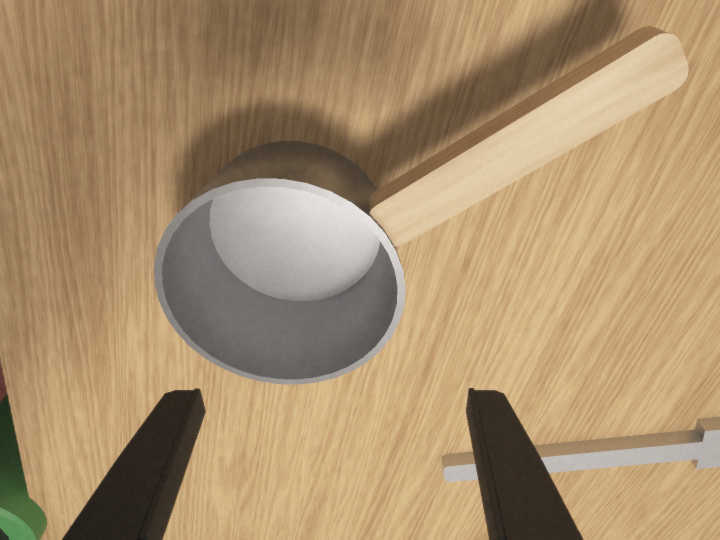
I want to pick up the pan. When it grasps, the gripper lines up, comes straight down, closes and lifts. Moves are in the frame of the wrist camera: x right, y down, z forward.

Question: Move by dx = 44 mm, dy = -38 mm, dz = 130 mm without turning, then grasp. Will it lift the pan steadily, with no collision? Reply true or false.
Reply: true
